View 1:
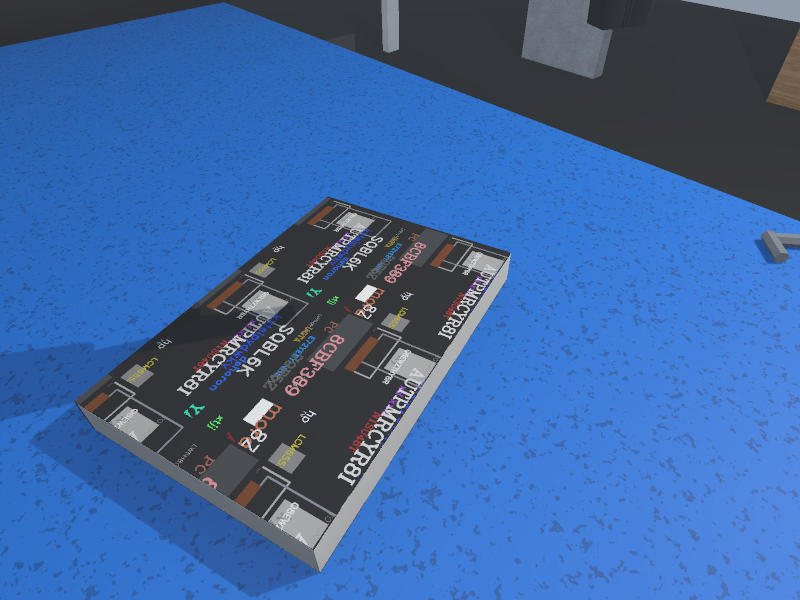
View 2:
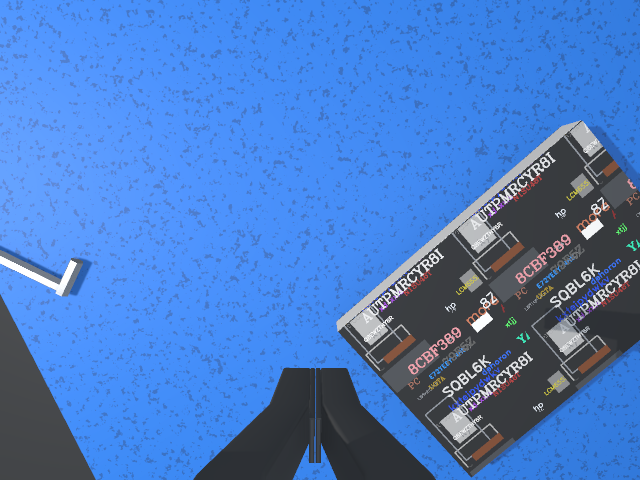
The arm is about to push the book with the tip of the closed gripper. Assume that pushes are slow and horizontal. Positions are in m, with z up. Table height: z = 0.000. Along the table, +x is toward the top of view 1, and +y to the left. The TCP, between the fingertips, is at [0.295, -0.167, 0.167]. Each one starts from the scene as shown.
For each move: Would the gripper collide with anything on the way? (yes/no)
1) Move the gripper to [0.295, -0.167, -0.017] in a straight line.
yes
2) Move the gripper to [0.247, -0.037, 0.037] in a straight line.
no
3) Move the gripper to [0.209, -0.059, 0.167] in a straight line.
no
